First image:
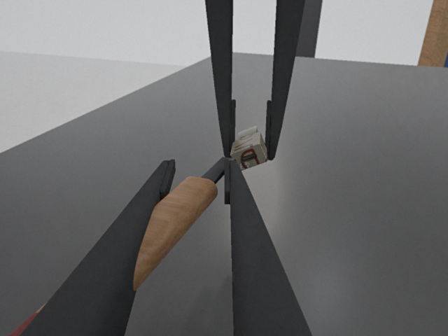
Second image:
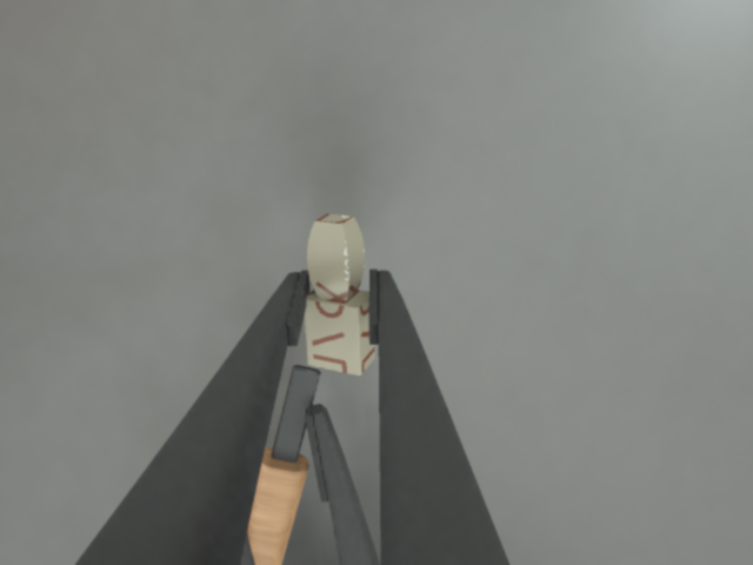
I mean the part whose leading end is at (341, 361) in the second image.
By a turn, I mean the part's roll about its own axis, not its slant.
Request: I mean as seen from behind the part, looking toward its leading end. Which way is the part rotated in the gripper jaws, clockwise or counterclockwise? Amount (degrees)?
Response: 23° clockwise
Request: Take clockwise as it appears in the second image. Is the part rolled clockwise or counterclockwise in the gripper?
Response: Clockwise
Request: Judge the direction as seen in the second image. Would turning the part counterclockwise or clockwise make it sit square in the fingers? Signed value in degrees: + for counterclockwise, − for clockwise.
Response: +23
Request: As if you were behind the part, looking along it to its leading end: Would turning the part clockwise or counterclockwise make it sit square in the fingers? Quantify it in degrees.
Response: 23° counterclockwise
